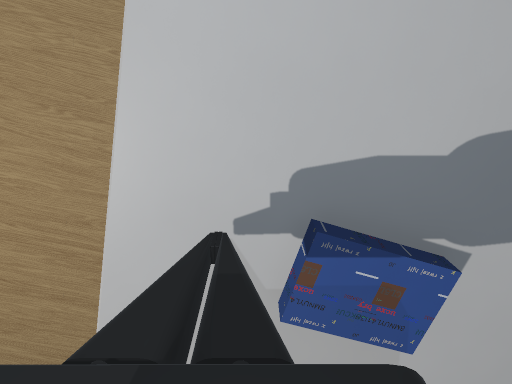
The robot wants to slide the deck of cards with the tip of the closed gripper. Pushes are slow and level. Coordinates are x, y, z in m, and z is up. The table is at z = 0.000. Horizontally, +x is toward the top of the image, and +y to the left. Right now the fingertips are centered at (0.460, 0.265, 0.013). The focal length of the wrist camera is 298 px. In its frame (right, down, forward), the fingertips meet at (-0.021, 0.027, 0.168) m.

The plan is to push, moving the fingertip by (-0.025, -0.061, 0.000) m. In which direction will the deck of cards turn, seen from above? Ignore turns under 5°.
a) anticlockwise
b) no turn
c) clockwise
b

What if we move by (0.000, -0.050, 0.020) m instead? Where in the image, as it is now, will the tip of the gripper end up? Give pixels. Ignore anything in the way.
(313, 258)

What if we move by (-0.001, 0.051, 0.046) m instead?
(83, 293)
